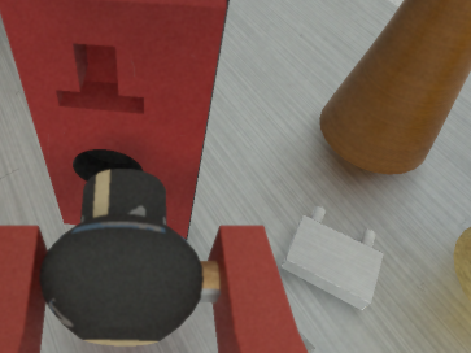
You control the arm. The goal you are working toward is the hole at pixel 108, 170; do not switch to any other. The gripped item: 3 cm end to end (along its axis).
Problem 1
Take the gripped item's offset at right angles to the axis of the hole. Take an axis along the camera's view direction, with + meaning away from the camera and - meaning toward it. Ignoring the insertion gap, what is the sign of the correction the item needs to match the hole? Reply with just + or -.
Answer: +
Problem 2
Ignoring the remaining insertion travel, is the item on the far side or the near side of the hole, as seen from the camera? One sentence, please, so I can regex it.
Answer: It is on the near side.
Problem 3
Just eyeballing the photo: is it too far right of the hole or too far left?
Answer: It's too far right.
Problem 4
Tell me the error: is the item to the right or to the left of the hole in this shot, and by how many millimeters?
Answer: To the right, 5.0 millimeters
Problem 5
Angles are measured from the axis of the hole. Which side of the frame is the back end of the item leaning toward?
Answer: Right
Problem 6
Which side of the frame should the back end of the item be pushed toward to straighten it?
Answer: Left
